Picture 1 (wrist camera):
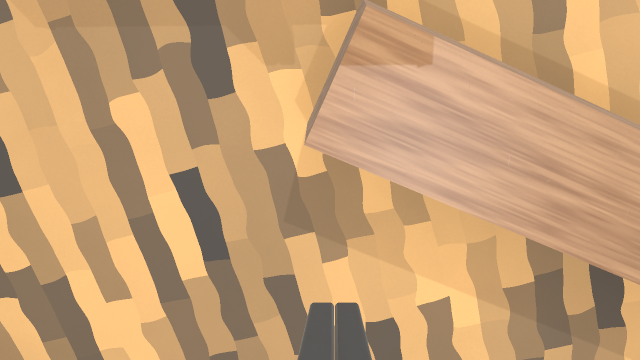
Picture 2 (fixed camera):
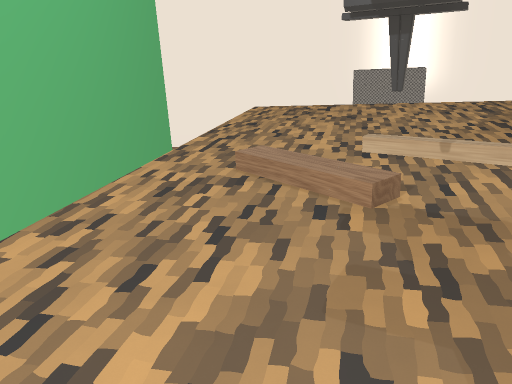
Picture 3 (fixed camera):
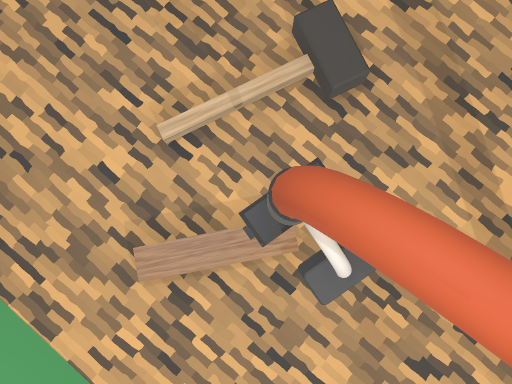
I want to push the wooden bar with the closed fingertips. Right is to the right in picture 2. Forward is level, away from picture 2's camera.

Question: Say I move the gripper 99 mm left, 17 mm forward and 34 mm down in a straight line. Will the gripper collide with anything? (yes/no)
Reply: no
